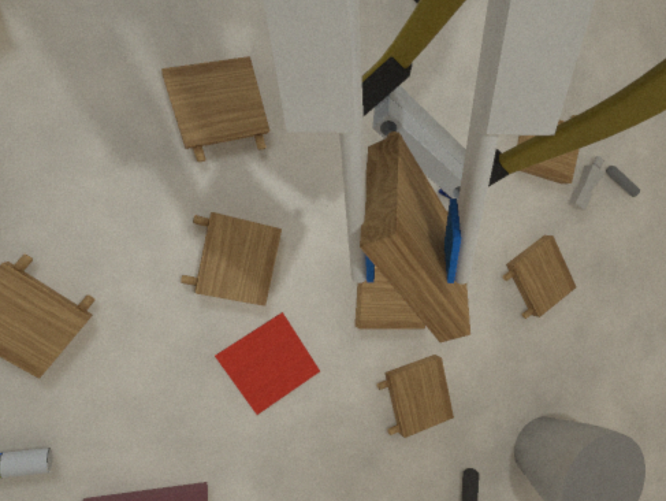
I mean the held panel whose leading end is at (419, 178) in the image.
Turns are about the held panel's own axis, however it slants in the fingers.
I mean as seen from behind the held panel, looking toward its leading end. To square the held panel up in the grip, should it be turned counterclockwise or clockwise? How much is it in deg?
Clockwise, 29 deg
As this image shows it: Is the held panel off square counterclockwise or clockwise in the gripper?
Counterclockwise
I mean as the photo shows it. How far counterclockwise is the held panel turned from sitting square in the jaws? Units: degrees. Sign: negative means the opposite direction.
29
